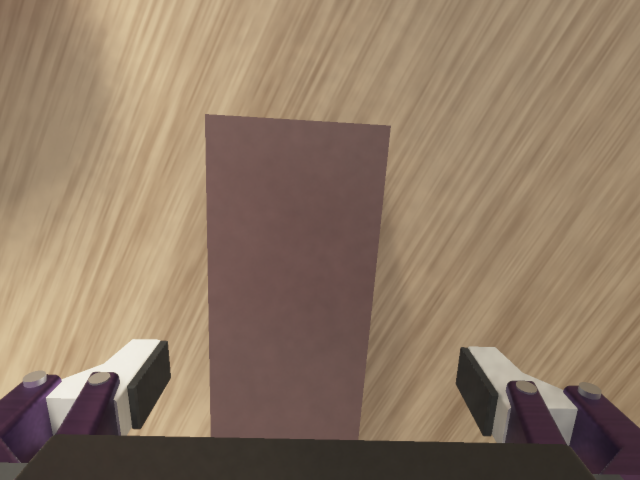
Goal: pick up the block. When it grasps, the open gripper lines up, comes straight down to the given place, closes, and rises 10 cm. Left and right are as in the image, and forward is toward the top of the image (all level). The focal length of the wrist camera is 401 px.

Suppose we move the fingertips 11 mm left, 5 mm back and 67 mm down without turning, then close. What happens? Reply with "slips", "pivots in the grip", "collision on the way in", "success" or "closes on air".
success
